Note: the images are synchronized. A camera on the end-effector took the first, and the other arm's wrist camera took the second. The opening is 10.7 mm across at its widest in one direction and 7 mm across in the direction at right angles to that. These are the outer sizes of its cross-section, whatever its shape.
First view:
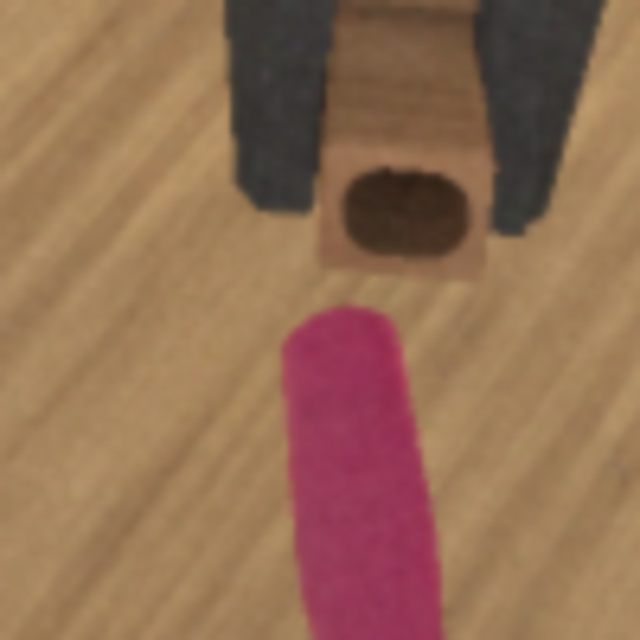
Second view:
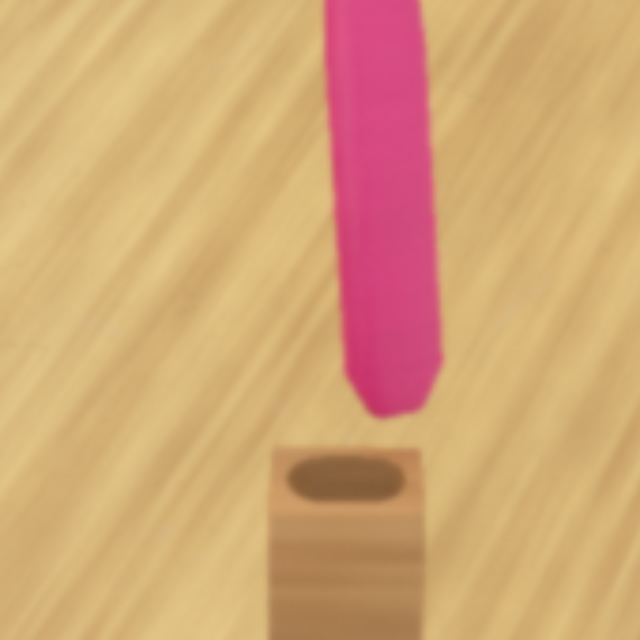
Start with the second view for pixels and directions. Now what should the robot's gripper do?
Tilt the held spatula handle's back end 4 deg right, pivoting on its leading end. Roll it 18 deg clockwise, as seen from its back end. Move the held spatula handle 5 mm left and 9 mm to the near side. Then slide it straight in.
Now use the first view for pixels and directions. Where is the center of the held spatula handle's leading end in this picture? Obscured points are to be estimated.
(337, 330)
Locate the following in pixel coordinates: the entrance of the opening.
(405, 213)
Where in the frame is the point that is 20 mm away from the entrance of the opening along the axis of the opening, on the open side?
(411, 313)
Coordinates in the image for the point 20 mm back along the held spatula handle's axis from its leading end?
(353, 451)
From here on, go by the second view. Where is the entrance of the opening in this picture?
(346, 479)
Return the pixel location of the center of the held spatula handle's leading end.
(396, 406)
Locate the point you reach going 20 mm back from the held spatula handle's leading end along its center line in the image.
(384, 204)
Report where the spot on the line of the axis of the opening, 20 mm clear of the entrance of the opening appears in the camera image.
(348, 266)
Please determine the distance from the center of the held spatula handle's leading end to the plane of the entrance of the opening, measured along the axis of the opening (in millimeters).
2 mm
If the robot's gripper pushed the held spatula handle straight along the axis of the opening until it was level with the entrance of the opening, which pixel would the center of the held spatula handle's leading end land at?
(395, 422)
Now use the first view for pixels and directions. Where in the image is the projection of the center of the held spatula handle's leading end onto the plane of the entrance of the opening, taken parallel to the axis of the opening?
(337, 321)
